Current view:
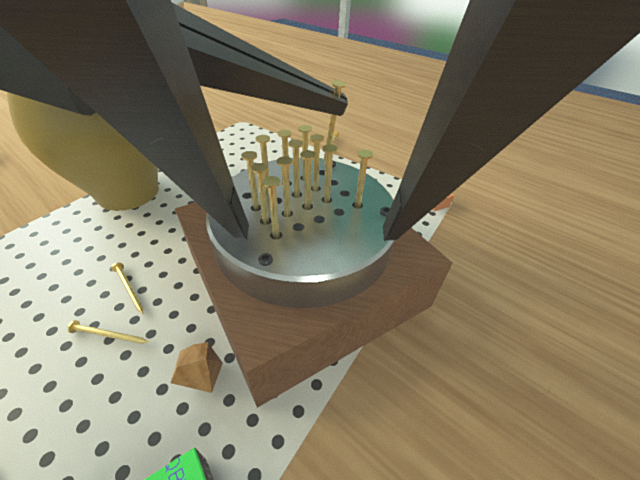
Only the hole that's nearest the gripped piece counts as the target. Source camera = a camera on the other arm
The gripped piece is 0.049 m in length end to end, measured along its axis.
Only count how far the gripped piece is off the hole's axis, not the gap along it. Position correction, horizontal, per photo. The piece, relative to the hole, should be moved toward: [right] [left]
Left

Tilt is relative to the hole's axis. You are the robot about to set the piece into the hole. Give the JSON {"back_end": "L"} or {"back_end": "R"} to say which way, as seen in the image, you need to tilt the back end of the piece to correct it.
{"back_end": "L"}
